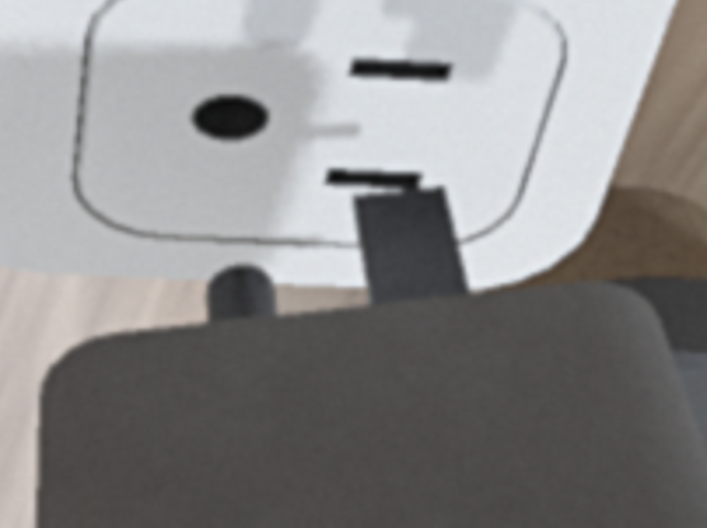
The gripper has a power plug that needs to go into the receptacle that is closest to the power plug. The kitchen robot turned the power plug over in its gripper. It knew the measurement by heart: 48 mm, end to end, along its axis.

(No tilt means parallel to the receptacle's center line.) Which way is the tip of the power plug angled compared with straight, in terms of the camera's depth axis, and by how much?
Away from the camera, 17.4°

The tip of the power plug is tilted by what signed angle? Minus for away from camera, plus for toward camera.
-17.4°

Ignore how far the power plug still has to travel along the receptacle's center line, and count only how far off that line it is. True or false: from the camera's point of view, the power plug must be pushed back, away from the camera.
False

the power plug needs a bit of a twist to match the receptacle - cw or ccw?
cw

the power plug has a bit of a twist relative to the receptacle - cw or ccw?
ccw

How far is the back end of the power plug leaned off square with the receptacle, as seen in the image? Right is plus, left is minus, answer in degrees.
4.6°
